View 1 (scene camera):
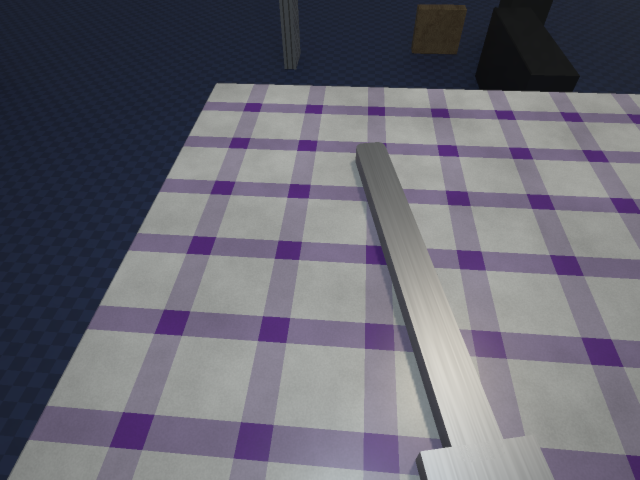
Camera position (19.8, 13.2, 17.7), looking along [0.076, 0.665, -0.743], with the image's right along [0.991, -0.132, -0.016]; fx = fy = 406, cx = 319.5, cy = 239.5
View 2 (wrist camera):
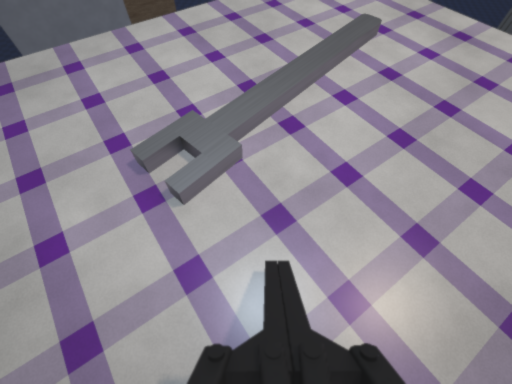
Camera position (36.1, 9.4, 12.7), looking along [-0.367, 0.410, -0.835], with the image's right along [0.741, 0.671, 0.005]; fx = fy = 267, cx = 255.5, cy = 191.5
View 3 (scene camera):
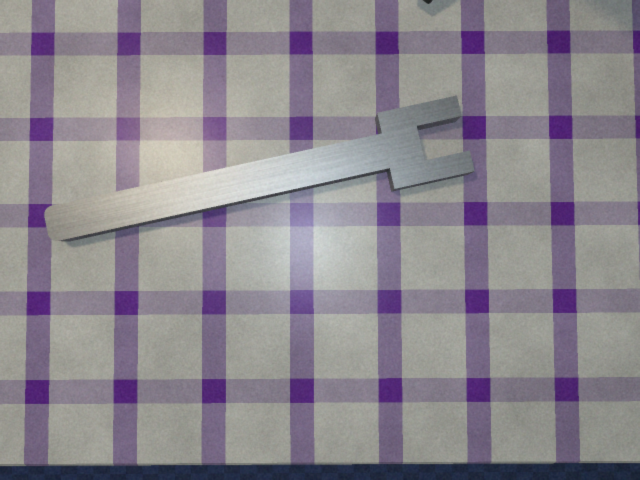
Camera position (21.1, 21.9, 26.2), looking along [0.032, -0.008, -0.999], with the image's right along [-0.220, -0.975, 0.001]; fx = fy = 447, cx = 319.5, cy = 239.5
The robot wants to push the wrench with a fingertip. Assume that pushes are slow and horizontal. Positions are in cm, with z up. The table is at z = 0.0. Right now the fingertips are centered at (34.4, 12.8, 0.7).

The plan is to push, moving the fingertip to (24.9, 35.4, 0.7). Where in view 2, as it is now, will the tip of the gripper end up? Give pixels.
(353, 21)

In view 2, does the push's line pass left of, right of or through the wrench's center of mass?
Right of it

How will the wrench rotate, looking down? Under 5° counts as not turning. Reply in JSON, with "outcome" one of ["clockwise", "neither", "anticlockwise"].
{"outcome": "anticlockwise"}
